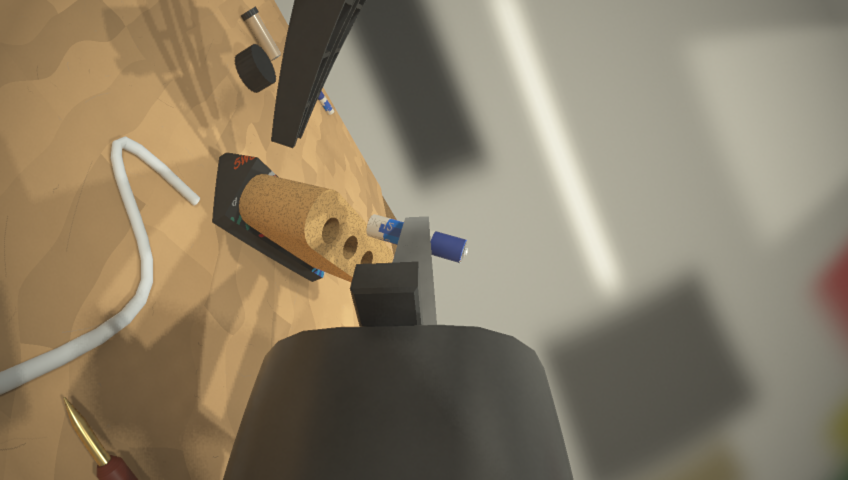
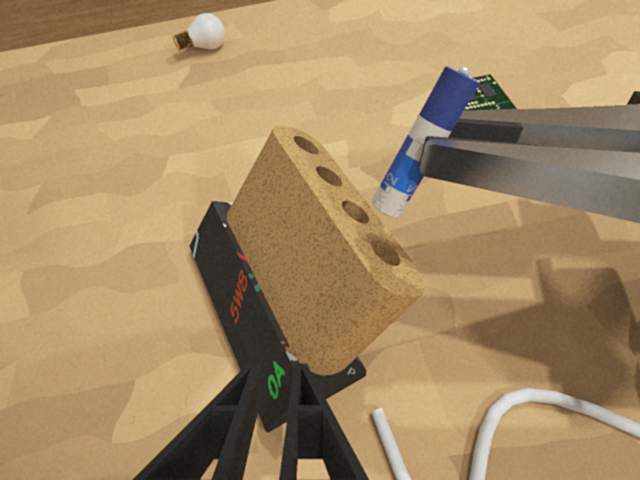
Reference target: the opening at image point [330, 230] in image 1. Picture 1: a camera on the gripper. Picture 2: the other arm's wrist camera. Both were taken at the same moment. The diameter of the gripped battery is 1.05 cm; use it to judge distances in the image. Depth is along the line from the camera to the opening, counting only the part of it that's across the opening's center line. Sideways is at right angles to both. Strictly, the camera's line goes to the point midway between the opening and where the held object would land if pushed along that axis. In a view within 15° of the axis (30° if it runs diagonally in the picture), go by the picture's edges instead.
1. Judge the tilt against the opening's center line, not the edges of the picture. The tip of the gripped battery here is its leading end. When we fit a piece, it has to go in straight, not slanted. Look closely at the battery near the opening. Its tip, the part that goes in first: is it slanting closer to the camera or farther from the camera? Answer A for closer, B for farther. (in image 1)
A
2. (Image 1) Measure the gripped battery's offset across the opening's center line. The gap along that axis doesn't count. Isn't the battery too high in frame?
Yes
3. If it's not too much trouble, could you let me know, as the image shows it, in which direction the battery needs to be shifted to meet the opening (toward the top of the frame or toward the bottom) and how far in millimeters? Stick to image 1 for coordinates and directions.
Toward the bottom of the frame, 8 mm
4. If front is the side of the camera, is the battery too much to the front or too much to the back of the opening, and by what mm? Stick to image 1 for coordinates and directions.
Too much to the back, 8 mm.
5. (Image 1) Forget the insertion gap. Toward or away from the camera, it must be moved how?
Toward the camera
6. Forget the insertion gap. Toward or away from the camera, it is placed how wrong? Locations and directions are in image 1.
Too far away from the camera
